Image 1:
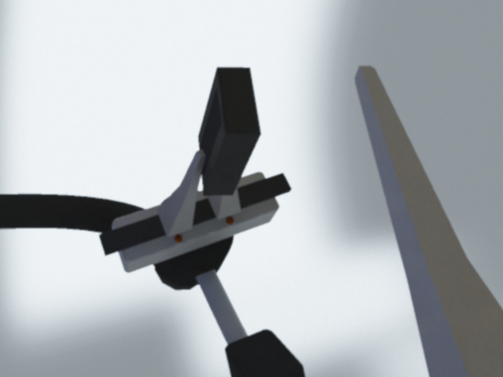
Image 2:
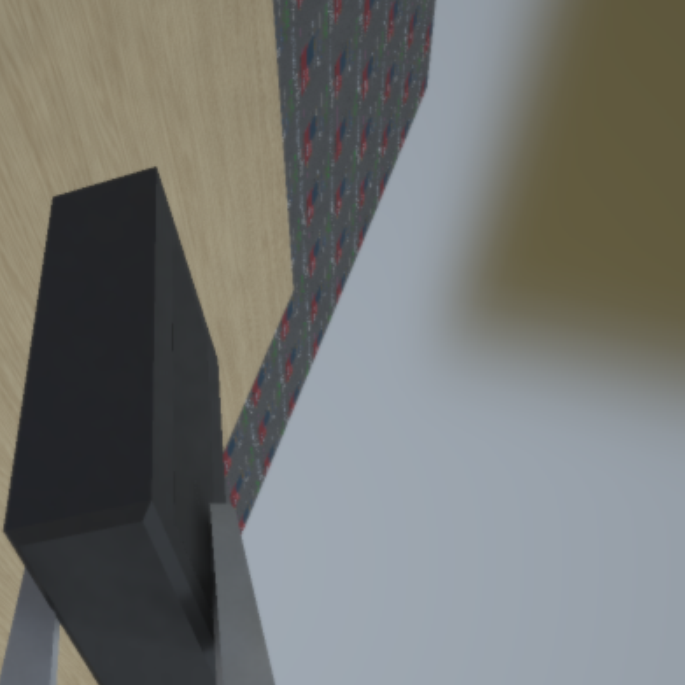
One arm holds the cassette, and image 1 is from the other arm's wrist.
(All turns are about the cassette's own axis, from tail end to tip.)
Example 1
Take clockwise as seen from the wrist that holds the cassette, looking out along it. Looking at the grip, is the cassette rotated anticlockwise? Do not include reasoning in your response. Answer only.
yes
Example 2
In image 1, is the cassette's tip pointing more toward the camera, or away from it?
toward
